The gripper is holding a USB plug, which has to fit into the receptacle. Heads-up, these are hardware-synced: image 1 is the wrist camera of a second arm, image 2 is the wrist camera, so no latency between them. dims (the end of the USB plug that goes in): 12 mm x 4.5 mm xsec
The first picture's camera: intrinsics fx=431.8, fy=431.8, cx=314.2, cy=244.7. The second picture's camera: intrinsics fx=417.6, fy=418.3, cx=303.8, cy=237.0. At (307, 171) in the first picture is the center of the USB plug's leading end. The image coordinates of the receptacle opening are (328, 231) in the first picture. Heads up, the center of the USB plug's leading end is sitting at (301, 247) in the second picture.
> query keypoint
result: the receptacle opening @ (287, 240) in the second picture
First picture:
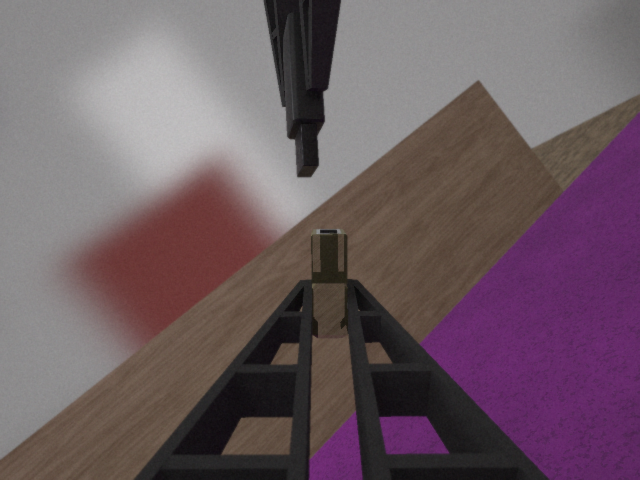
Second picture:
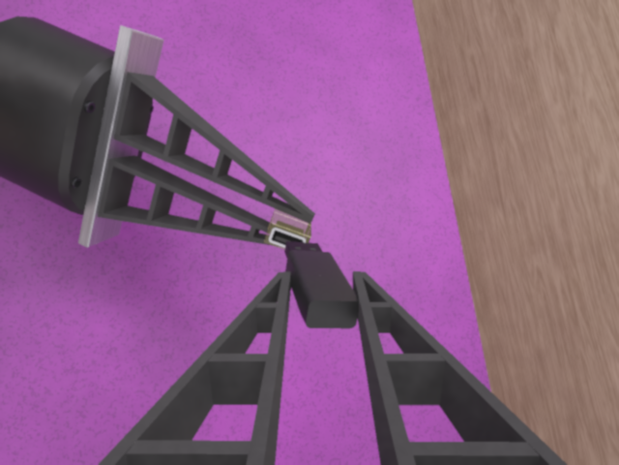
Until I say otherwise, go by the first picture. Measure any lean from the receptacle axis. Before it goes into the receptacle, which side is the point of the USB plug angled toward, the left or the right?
It's angled toward the right.
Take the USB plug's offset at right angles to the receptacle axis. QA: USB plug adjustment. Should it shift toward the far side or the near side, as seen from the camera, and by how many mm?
Near side, 4 mm
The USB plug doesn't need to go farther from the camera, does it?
No, it doesn't.
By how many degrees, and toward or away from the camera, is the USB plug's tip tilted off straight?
13 degrees, toward the camera.
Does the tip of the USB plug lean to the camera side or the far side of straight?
It leans to the camera side, by 13°.
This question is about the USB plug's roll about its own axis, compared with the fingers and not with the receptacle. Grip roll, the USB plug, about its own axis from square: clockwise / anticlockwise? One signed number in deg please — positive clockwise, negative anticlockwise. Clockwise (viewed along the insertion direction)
10
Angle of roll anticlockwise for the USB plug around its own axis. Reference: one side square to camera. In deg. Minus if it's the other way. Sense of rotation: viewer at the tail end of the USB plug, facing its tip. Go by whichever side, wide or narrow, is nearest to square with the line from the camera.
11
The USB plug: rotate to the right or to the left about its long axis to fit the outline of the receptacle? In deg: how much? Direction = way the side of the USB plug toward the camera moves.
left, 12 degrees
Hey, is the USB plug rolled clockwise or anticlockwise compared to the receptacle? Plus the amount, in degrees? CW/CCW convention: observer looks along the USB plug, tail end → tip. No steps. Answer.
anticlockwise, 12 degrees
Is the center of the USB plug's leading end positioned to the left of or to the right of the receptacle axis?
left
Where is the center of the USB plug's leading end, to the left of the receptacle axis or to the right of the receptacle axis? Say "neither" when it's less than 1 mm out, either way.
left
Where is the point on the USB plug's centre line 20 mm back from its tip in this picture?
(303, 104)
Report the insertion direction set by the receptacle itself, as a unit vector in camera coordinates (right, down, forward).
[0.02, 0.99, 0.12]
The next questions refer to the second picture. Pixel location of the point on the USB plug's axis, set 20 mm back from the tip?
(313, 273)
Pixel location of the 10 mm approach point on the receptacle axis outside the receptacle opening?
(285, 249)
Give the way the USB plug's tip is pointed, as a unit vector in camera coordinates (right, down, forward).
[-0.20, -0.39, 0.90]
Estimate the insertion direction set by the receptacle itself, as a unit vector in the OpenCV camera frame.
[0.02, -0.36, 0.93]
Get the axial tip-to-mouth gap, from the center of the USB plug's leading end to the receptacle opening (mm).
17 mm
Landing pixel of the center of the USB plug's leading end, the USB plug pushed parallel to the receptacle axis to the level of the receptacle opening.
(302, 231)
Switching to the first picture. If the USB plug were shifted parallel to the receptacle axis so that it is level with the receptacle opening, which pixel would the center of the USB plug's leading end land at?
(308, 230)
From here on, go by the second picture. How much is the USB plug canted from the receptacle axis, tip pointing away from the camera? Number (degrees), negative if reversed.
-1
